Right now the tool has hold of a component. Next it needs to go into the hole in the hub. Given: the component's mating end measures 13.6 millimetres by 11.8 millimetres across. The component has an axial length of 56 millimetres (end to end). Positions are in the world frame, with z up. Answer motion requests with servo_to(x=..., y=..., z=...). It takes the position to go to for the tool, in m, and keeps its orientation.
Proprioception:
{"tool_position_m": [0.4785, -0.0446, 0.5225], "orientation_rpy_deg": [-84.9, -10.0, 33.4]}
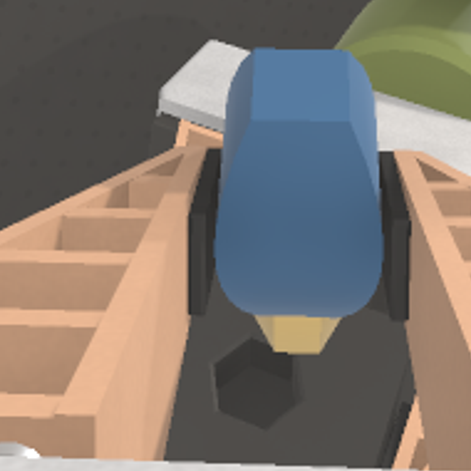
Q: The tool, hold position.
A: servo_to(x=0.4785, y=-0.0446, z=0.5225)
